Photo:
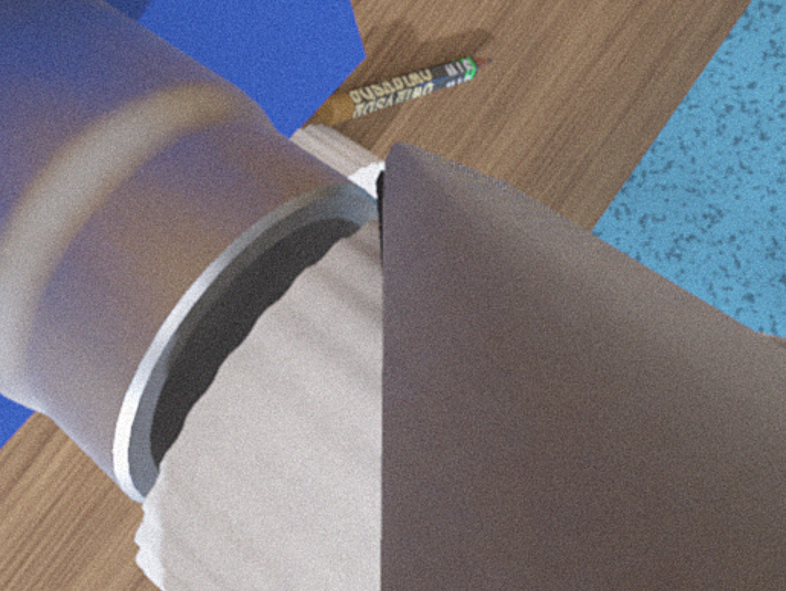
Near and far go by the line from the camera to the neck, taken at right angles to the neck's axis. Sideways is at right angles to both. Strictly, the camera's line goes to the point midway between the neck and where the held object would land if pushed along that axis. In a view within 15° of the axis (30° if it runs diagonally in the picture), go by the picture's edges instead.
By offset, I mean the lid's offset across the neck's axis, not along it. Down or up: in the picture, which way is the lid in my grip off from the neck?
down
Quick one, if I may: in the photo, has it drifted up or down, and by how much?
Down, 1.6 mm
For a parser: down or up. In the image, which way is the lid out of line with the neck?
down
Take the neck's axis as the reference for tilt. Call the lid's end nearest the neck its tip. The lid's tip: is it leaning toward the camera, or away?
toward
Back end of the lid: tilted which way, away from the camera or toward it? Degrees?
Away from the camera, 6°
